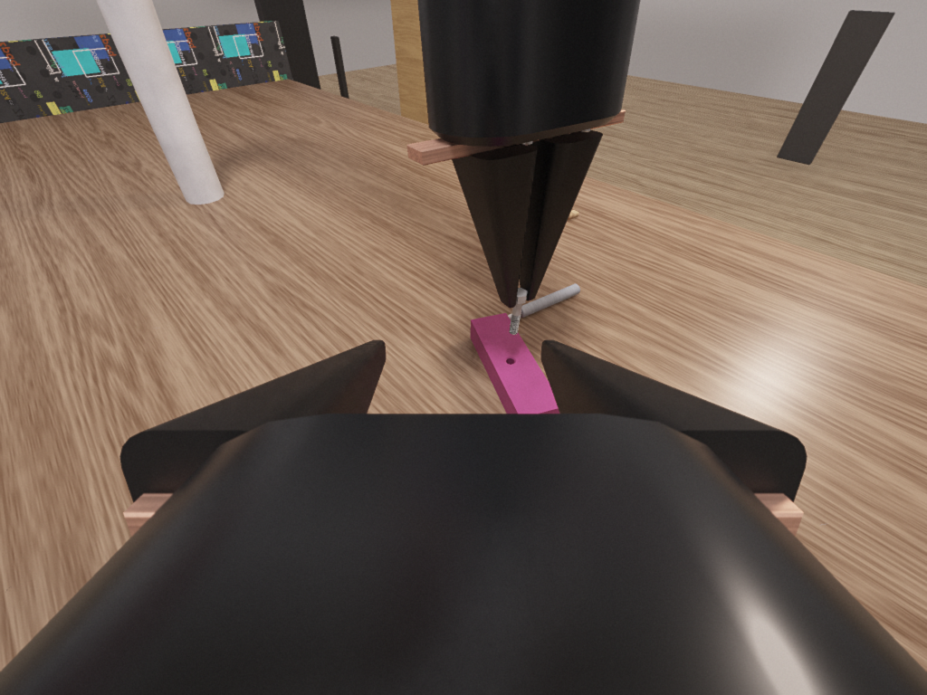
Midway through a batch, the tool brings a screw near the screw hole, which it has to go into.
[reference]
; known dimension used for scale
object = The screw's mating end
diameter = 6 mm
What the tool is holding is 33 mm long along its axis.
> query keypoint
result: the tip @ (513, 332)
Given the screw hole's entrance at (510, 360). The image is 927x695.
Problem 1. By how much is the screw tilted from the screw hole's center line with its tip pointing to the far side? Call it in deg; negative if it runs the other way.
-2
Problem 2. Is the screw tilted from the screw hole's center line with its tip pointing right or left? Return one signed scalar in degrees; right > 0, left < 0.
-2
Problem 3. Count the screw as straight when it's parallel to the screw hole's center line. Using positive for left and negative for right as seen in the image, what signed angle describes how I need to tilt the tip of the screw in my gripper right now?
-2°
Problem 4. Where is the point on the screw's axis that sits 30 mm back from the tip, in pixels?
(519, 295)
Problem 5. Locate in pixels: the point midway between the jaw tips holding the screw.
(517, 301)
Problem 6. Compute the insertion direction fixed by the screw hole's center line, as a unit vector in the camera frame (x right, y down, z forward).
[0.00, 0.73, 0.68]
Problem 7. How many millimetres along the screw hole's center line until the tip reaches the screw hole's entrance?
27.2 mm
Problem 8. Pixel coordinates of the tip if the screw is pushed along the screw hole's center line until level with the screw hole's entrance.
(510, 360)
